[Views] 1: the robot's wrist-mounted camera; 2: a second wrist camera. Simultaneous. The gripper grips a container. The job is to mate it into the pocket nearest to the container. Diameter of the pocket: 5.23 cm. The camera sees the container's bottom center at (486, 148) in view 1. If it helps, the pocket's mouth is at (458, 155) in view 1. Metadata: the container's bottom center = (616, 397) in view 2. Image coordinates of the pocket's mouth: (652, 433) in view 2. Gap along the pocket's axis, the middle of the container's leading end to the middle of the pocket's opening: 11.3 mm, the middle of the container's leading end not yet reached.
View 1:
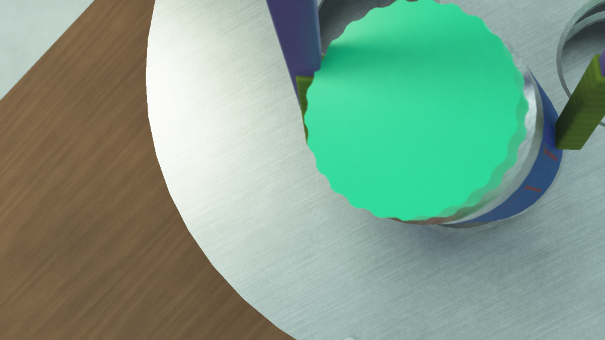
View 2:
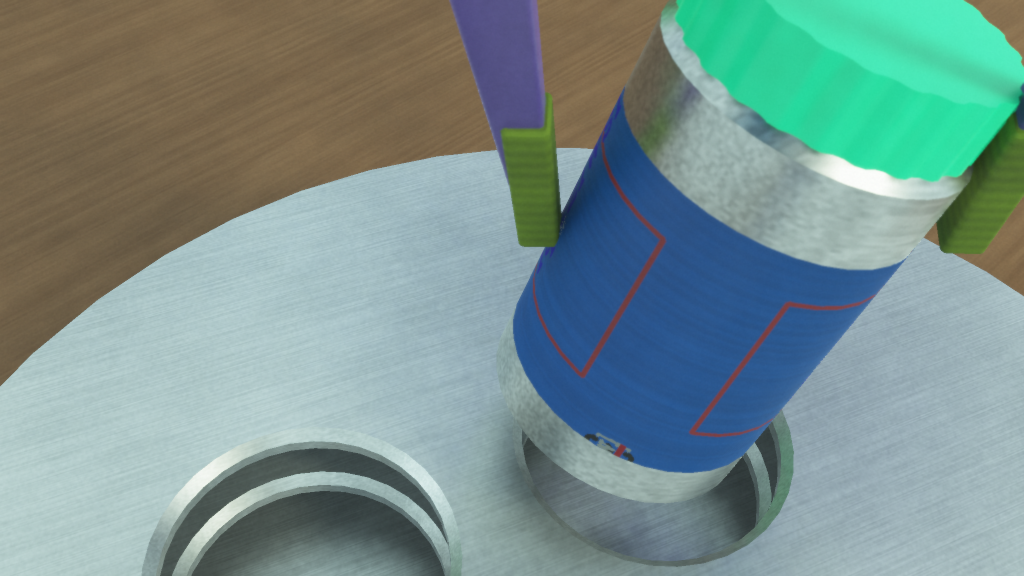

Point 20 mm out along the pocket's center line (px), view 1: (460, 141)
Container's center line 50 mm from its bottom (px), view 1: (448, 130)
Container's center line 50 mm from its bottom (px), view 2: (741, 202)
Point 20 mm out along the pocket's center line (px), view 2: (670, 376)
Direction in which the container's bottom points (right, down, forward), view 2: [-0.33, 0.69, 0.64]
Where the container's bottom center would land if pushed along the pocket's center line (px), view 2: (608, 428)
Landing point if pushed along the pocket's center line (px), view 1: (484, 155)
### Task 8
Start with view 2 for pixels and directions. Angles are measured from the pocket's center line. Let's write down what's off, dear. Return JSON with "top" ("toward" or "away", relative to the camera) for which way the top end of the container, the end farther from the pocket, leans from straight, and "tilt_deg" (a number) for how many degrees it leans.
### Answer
{"top": "away", "tilt_deg": 11}
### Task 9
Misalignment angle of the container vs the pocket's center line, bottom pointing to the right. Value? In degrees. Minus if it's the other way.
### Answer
-13
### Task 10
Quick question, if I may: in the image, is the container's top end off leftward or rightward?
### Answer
It is off 13° rightward.
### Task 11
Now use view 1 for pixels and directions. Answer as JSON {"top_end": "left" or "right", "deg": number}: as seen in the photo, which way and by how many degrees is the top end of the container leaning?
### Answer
{"top_end": "left", "deg": 16}
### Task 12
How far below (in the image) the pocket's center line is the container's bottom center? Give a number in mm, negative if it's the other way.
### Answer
0.5
